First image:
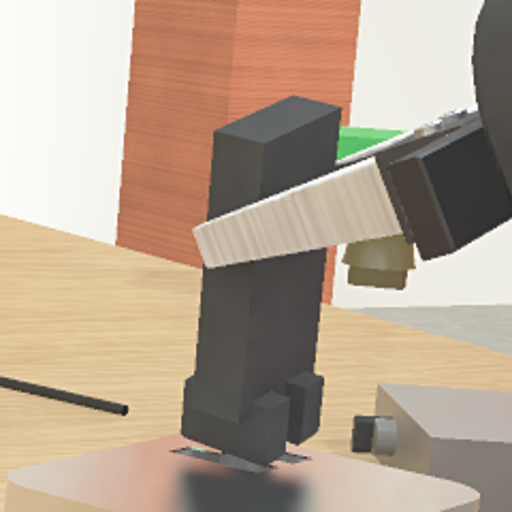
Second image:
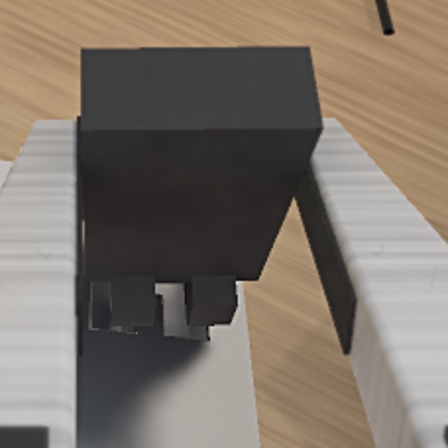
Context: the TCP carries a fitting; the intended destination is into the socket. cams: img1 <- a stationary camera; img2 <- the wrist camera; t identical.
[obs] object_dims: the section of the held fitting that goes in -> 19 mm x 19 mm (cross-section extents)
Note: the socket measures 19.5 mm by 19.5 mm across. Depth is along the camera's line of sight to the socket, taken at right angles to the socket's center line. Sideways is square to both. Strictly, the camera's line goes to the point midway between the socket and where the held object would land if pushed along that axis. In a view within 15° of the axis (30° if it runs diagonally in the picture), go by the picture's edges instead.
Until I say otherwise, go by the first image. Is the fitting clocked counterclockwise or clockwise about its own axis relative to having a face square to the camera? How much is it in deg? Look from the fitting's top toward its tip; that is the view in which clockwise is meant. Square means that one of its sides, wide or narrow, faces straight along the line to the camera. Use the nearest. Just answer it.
Clockwise, 30 degrees
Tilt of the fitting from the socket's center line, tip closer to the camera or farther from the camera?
Farther
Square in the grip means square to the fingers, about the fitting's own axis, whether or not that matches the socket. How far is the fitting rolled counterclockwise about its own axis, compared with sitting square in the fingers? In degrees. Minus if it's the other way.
0
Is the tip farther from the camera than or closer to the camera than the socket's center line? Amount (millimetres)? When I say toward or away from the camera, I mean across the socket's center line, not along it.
Farther, 1.9 mm
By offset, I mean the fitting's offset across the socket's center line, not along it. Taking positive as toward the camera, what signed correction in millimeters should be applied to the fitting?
+1.9 mm
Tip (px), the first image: (249, 436)
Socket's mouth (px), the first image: (241, 455)
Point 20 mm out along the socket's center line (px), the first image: (250, 352)
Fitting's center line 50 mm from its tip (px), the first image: (272, 193)
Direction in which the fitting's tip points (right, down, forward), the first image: [0.00, 0.91, 0.41]
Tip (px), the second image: (166, 267)
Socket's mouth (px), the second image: (148, 274)
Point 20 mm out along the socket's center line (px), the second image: (181, 218)
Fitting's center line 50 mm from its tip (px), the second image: (189, 140)
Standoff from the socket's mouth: 3.5 mm
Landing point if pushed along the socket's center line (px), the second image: (161, 276)
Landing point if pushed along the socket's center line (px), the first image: (247, 453)
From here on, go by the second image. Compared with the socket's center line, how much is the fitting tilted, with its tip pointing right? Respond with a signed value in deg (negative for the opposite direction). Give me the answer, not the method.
7
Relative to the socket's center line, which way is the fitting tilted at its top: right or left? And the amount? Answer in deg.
Left, 7 degrees
